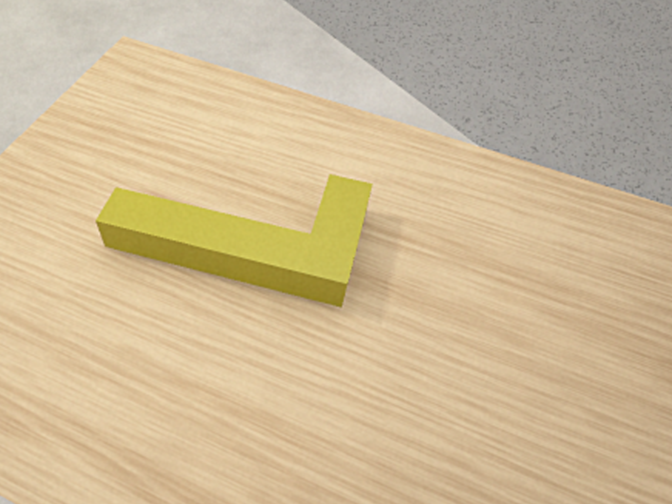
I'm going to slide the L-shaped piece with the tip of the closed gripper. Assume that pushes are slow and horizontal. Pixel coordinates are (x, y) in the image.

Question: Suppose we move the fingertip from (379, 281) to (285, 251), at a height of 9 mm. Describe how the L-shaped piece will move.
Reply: It slides along with almost no turn.
